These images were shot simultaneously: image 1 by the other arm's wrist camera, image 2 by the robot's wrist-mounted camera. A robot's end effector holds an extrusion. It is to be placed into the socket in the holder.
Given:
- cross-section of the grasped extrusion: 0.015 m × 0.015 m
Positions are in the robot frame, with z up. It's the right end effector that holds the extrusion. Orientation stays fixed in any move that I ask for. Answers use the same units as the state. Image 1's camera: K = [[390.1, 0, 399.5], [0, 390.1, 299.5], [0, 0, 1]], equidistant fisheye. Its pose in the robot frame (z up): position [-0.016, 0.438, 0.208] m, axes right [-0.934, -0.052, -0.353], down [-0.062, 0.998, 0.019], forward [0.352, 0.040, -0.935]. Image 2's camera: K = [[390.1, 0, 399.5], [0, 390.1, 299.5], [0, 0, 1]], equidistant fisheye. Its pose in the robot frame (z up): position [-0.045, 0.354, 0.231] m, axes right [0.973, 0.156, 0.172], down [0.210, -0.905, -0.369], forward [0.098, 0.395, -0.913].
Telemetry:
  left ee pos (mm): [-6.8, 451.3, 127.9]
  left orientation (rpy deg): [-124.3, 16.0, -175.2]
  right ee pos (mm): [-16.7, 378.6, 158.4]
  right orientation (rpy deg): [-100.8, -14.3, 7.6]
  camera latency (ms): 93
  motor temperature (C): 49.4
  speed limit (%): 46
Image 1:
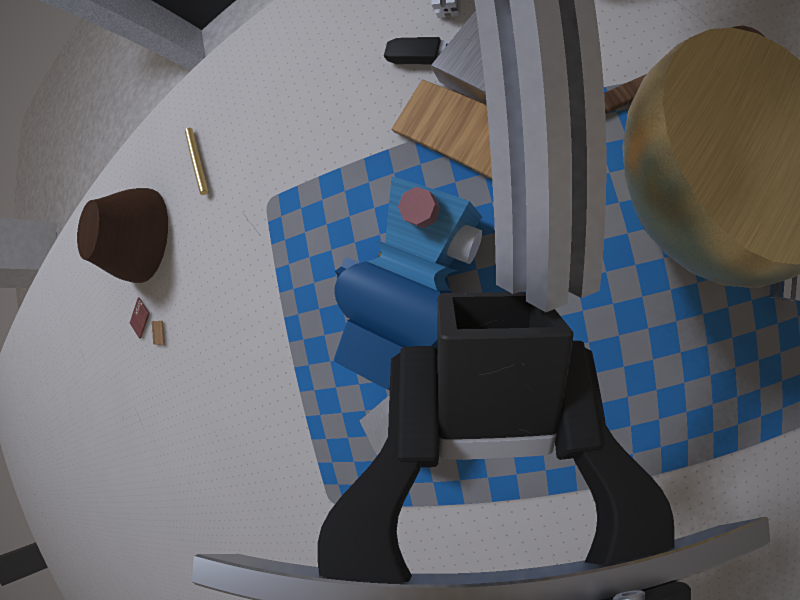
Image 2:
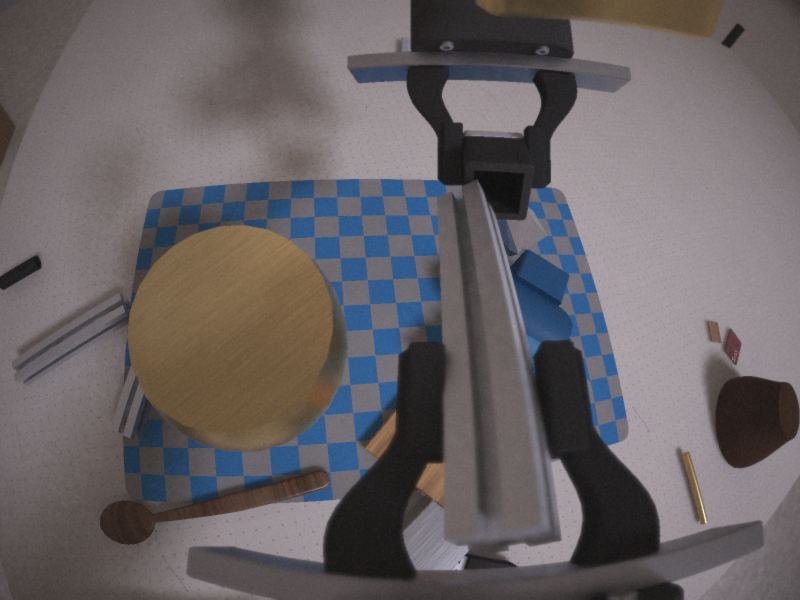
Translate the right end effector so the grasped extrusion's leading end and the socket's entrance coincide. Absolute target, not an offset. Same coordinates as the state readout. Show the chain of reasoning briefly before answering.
Now at [-16.7, 378.6, 158.4]
Move by [9.1, 5.0, 5.5]
x: -16.7 + 9.1 = -7.6
y: 378.6 + 5.0 = 383.6
z: 158.4 + 5.5 = 163.9
So: [-7.6, 383.6, 163.9]

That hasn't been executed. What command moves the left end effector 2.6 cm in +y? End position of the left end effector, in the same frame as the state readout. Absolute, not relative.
[-6.8, 477.3, 127.9]
